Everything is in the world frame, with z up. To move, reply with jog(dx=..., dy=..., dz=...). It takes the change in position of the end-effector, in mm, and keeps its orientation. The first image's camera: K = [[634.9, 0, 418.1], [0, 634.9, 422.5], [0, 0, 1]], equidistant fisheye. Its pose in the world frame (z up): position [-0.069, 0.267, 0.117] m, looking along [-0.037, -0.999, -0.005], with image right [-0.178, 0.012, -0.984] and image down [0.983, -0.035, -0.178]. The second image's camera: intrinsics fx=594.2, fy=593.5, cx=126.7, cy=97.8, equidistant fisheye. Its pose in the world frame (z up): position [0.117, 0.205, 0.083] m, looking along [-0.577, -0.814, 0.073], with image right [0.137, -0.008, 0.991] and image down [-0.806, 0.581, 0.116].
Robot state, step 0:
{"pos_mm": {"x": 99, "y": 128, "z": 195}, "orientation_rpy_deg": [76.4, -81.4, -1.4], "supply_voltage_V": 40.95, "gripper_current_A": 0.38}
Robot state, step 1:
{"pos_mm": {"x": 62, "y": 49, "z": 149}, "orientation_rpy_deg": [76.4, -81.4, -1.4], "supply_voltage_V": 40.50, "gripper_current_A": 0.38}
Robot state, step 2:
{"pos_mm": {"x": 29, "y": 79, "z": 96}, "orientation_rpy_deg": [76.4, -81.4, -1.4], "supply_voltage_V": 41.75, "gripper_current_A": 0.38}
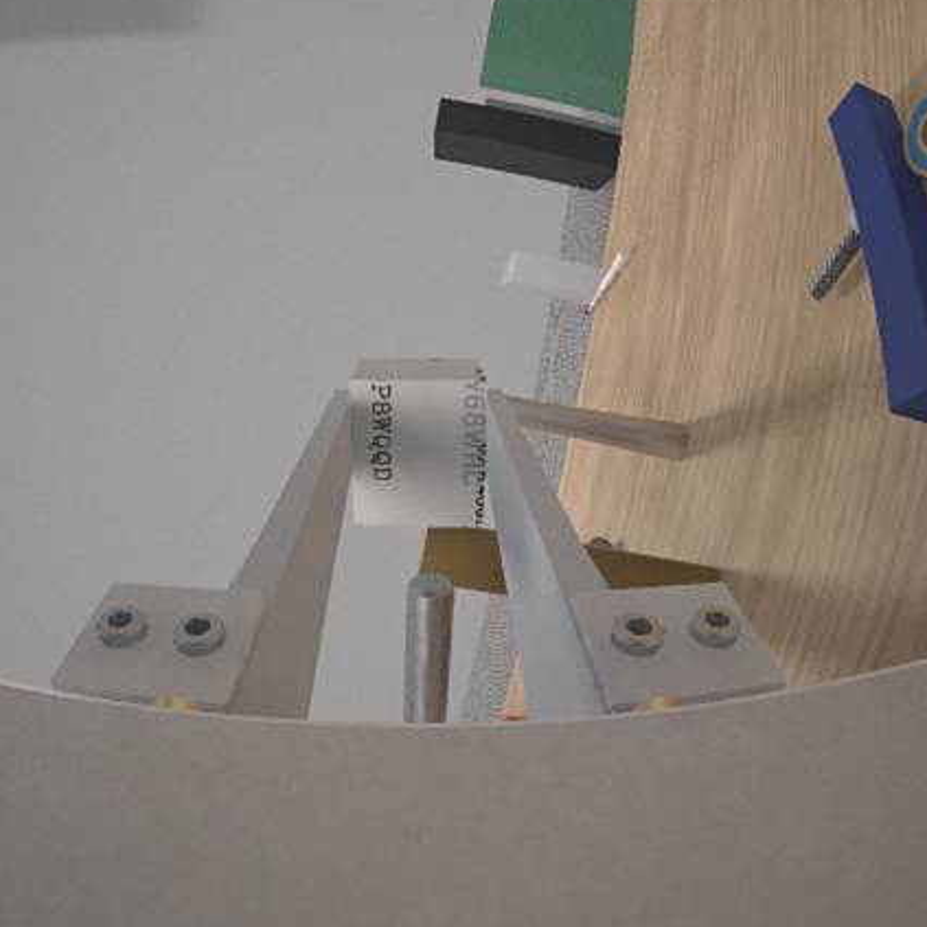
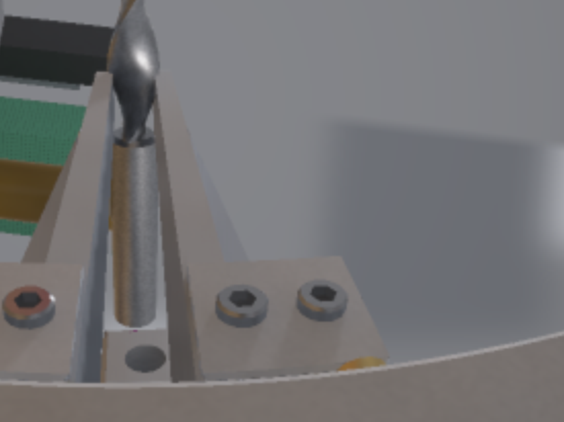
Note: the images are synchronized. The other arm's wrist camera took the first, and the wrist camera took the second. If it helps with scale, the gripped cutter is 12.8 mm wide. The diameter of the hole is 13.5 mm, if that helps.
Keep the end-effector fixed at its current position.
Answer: jog(dx=0, dy=0, dz=0)

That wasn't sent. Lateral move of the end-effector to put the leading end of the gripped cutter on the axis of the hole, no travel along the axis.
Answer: jog(dx=0, dy=-2, dz=3)

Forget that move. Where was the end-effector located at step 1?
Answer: {"x": 62, "y": 49, "z": 149}

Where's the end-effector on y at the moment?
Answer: 79 mm
